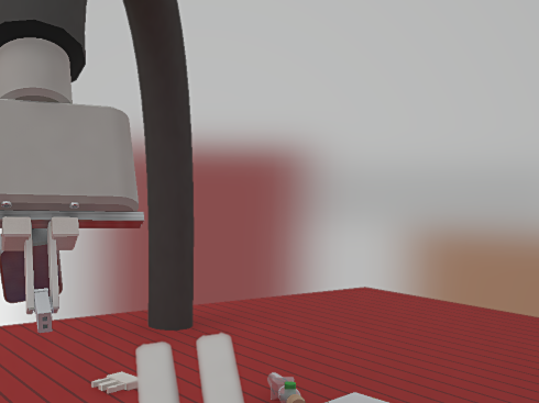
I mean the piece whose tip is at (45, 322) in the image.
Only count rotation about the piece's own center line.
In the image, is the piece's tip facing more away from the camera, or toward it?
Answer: toward

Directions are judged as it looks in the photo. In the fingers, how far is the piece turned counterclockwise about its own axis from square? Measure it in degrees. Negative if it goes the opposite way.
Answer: 4.9
